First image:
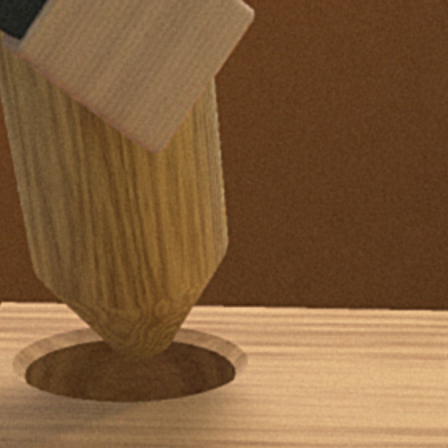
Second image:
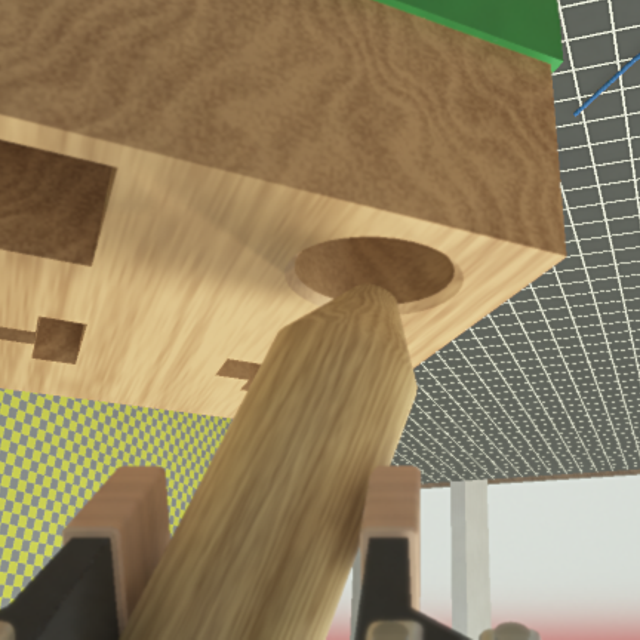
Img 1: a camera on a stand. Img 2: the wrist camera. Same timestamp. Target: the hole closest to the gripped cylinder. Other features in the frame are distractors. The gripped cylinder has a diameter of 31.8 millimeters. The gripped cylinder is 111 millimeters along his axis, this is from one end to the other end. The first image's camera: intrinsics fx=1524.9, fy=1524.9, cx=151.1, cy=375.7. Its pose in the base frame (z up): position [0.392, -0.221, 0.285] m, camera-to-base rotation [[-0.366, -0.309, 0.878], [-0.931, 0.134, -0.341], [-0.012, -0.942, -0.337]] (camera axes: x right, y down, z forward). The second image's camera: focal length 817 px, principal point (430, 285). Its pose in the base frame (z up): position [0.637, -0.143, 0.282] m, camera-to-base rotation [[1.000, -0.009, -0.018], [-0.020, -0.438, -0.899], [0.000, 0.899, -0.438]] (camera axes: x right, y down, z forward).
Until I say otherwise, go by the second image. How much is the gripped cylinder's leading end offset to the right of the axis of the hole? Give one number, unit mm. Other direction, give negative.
0

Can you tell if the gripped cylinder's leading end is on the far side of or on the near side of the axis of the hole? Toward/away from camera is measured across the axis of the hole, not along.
far side

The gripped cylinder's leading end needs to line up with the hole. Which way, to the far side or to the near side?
near side

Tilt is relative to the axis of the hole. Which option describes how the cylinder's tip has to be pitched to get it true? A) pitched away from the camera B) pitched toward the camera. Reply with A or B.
B

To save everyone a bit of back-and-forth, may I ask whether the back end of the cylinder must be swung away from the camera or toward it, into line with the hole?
Away

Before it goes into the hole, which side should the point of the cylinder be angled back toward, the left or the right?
It should be angled back toward the left.

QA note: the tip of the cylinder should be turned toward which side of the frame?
Left

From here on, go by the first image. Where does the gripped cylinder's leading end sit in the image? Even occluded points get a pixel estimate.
(141, 337)

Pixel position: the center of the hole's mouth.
(130, 360)

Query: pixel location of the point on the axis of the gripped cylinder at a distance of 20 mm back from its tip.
(128, 241)

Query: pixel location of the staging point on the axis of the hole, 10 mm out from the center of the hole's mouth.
(129, 304)

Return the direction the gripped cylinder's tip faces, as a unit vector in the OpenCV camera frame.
[0.10, 0.76, 0.64]

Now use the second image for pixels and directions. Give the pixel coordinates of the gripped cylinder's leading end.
(375, 299)

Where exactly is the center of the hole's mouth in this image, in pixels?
(374, 280)

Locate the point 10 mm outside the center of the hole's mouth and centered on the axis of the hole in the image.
(373, 321)

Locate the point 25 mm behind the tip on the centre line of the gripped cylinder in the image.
(334, 391)

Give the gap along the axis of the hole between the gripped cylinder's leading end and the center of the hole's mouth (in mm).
4

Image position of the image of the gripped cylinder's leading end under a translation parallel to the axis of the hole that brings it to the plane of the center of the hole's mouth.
(375, 284)

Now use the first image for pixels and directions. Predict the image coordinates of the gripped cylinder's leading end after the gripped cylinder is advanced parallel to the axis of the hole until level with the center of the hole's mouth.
(142, 358)
